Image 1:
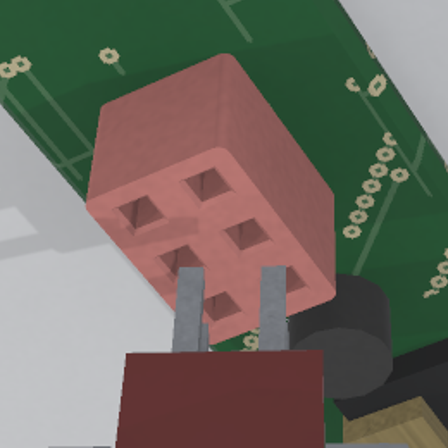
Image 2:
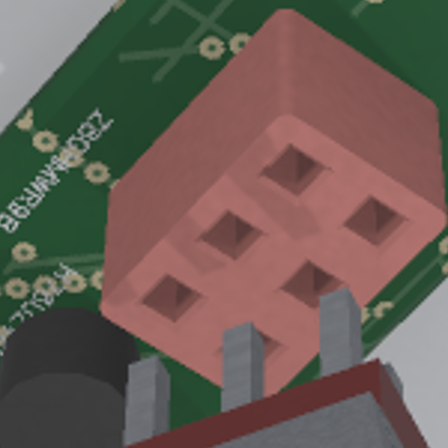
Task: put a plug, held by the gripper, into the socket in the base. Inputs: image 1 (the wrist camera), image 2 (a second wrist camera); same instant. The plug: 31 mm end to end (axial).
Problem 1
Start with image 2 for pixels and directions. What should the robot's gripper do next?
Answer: Twist the plug 27° anticlockwise, as seen from its rear end. Shift the plug 2.0 mm nearer to the camera. Then push it straight in.
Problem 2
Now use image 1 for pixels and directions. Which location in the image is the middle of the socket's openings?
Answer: (213, 251)
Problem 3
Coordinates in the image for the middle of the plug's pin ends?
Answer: (236, 330)
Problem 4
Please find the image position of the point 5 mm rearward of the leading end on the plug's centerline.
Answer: (233, 391)
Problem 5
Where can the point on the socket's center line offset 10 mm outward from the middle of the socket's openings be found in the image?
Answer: (206, 366)
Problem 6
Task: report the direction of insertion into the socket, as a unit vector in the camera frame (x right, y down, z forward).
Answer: [-0.02, -0.61, 0.79]
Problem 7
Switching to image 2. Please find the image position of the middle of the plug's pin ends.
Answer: (265, 374)
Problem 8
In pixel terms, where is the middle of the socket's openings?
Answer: (271, 265)
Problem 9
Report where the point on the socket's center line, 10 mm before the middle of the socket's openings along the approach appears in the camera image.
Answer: (272, 395)
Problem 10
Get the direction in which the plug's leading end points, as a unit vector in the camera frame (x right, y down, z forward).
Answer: [0.02, -0.51, 0.86]
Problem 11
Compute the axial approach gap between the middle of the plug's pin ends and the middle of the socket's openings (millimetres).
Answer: 6.1
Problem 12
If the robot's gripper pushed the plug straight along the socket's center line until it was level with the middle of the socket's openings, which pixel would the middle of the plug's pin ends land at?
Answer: (265, 296)
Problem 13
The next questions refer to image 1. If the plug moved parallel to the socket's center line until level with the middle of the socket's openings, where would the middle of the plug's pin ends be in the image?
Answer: (239, 262)
